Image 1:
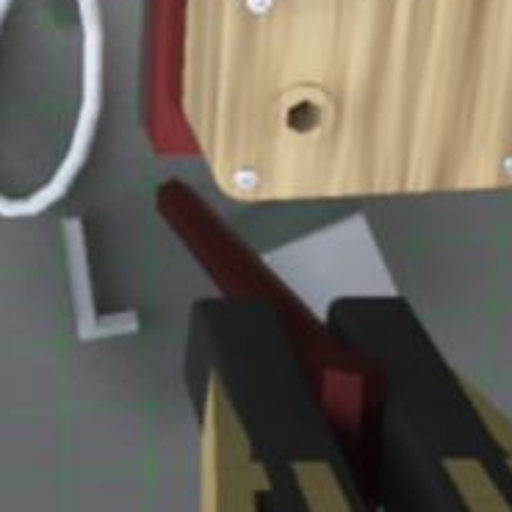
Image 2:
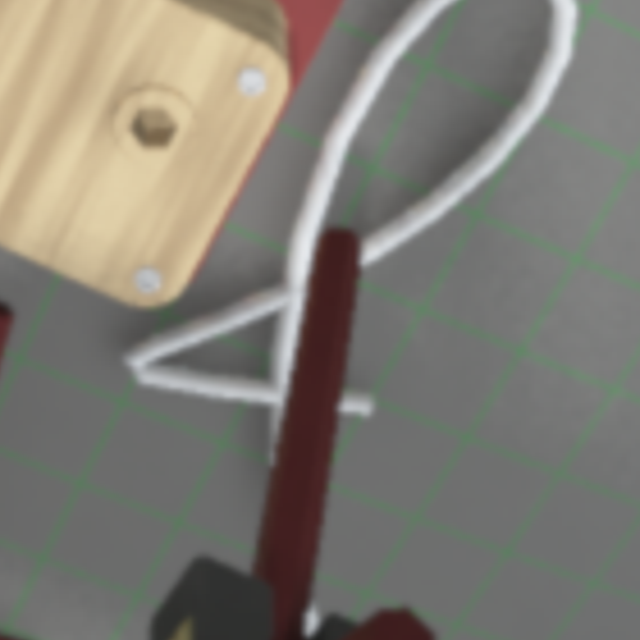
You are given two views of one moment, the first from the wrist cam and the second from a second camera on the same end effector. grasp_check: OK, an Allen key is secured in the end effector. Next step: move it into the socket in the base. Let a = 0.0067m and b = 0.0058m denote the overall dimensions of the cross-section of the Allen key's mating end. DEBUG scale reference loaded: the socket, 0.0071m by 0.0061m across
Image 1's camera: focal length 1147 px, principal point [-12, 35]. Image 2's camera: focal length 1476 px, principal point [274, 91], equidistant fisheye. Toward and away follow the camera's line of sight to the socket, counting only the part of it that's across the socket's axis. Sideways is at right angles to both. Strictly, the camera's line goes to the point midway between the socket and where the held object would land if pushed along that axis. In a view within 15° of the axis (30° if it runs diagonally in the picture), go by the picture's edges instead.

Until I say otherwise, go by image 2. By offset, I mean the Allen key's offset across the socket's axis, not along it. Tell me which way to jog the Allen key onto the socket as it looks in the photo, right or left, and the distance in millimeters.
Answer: Left, 25.9 millimeters

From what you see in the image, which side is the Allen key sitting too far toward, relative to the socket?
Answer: The right

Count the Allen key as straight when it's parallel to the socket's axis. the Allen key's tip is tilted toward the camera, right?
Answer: yes

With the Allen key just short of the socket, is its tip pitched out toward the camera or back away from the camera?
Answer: Out toward the camera

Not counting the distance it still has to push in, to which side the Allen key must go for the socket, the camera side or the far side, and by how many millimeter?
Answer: To the camera side, 7.6 mm.

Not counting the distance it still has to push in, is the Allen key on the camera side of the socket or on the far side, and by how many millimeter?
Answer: On the far side, 7.6 mm.

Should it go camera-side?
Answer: Yes.

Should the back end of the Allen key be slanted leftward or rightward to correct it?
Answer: It should be slanted rightward.

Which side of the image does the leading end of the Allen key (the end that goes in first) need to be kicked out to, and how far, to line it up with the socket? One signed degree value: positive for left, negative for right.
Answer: 7°
